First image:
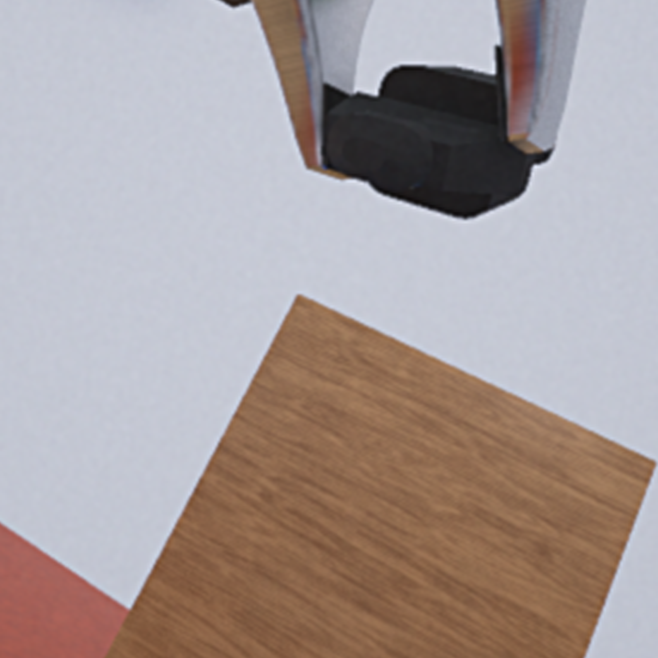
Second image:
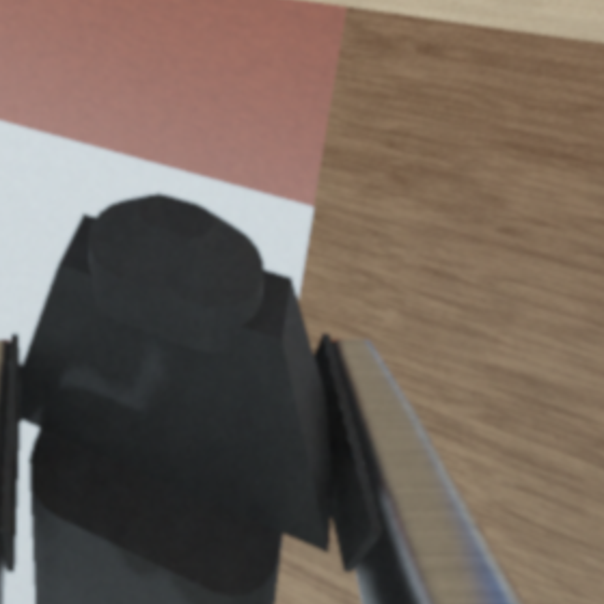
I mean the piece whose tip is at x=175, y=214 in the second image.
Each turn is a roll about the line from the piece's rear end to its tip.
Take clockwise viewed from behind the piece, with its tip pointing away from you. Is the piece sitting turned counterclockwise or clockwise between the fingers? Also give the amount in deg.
Counterclockwise, 23 deg

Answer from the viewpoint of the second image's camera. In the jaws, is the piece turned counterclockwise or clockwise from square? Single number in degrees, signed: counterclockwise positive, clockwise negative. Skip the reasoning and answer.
-23
